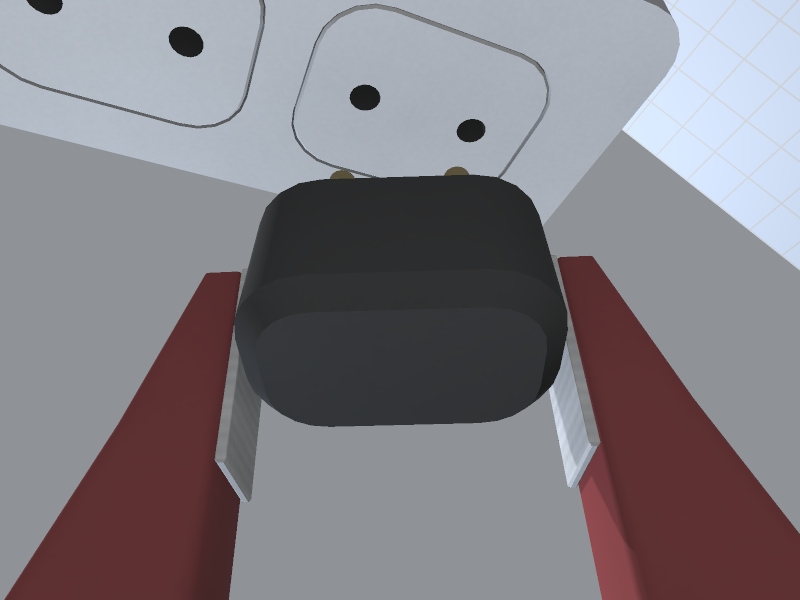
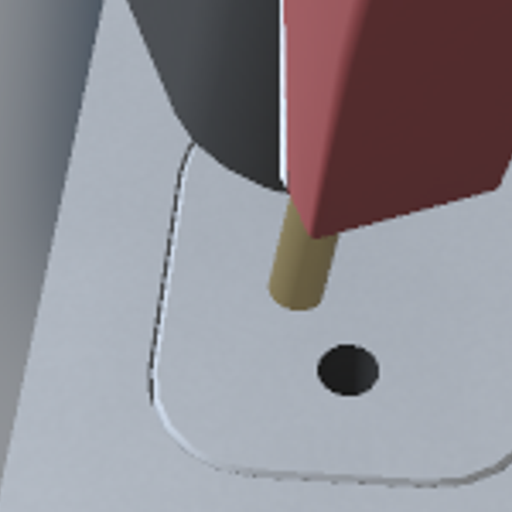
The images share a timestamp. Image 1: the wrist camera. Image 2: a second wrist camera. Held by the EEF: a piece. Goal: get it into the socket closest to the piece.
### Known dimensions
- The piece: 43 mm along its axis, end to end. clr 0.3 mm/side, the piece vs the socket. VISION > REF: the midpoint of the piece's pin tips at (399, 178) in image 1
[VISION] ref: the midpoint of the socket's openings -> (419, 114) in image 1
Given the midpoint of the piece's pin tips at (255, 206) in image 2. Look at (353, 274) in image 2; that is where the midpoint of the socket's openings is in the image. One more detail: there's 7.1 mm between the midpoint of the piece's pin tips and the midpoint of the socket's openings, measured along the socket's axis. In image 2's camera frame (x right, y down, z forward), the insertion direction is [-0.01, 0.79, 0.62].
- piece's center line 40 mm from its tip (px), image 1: (401, 354)
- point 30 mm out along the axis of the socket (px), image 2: (362, 10)
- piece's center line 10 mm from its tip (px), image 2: (277, 115)
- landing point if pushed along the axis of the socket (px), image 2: (256, 263)
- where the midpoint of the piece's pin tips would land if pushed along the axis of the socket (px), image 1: (398, 150)
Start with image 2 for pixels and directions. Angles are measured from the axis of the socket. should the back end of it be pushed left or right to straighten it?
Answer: left
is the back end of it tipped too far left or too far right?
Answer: right
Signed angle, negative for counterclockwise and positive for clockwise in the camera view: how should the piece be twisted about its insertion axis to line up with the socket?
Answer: 23°
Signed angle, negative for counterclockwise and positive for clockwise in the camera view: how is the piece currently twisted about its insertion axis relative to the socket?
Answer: -23°
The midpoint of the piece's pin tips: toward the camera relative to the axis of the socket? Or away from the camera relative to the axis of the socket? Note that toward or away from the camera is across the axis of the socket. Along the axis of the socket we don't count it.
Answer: away
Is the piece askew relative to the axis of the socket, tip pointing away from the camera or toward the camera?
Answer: toward
